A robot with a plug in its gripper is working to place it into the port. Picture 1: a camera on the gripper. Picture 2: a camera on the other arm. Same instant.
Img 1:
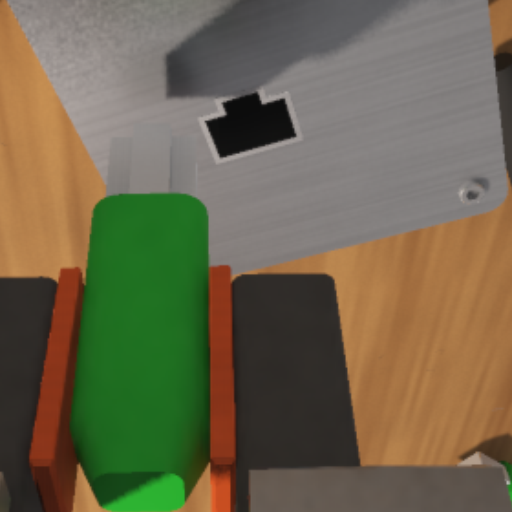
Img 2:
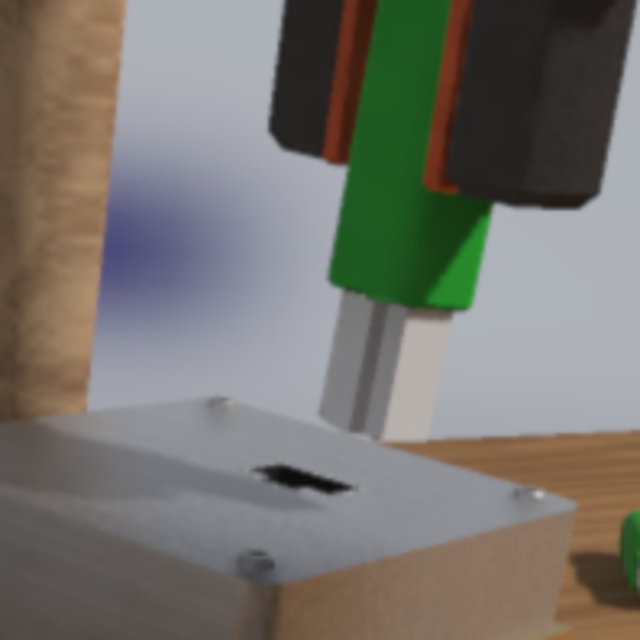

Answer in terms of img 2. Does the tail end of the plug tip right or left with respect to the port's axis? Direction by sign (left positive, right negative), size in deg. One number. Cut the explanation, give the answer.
-1

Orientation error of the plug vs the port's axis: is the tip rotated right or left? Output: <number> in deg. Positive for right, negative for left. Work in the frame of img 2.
-1

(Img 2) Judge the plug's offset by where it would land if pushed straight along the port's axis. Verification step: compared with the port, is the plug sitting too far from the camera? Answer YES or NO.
NO

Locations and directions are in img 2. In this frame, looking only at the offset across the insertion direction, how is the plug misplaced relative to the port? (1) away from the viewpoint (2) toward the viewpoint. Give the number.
2

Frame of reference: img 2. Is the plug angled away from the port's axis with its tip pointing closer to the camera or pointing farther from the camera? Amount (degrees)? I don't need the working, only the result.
2 degrees closer

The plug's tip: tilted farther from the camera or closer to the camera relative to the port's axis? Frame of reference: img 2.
closer

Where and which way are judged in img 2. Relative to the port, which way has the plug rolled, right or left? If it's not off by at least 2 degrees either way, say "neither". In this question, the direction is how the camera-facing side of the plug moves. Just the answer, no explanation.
left

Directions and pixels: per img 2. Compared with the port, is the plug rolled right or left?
left

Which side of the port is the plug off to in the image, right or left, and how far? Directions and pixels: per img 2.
Right, 6.8 mm

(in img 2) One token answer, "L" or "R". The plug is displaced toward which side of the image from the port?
R
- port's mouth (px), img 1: (251, 128)
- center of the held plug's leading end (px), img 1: (155, 155)
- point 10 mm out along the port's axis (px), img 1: (253, 170)
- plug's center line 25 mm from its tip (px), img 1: (149, 286)
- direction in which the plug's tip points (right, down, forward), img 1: [0.00, -0.78, 0.63]
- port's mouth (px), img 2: (304, 479)
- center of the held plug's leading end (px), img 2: (371, 430)
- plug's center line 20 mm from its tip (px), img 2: (407, 251)
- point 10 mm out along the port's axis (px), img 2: (317, 397)
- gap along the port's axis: 0.0097 m
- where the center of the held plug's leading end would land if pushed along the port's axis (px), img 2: (357, 512)
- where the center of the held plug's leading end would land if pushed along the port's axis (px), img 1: (157, 114)
